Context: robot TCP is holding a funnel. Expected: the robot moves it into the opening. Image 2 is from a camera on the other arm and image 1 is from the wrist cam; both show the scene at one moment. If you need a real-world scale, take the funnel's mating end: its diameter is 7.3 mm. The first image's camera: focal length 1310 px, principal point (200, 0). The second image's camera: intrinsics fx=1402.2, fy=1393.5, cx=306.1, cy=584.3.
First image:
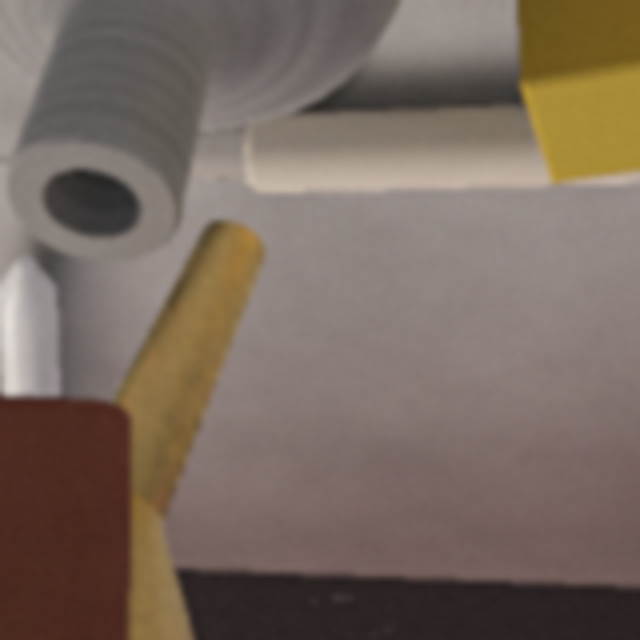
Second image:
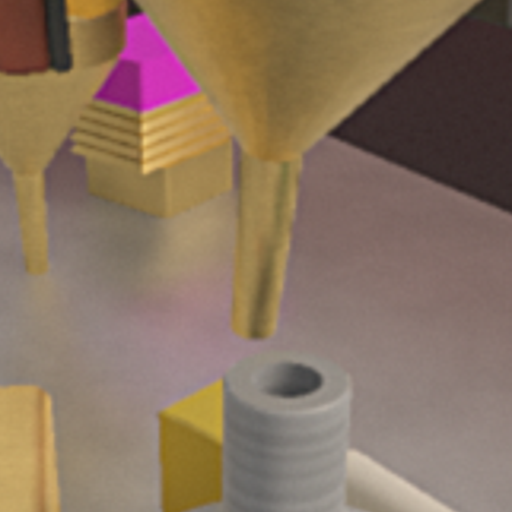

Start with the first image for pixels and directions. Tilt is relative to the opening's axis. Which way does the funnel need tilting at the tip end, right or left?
Left
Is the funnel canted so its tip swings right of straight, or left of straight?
Right
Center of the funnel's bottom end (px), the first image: (233, 244)
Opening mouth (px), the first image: (91, 204)
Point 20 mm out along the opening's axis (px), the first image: (34, 406)
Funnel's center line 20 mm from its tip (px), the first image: (144, 439)
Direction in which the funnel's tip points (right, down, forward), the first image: [0.34, -0.58, 0.74]
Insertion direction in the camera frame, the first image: [0.15, -0.63, 0.76]
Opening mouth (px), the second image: (287, 379)
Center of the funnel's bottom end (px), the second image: (253, 325)
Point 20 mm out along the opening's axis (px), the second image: (291, 223)
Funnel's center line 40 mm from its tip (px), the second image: (285, 26)
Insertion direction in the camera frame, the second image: [-0.03, 0.79, 0.61]
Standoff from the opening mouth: 1.1 mm
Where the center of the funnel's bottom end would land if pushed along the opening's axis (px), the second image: (253, 333)
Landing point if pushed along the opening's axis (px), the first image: (234, 234)
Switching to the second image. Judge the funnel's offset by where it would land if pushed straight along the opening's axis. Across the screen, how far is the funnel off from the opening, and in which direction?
4.4 mm to the left
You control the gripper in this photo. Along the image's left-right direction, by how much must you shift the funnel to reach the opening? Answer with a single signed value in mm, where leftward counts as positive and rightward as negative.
-4.4 mm
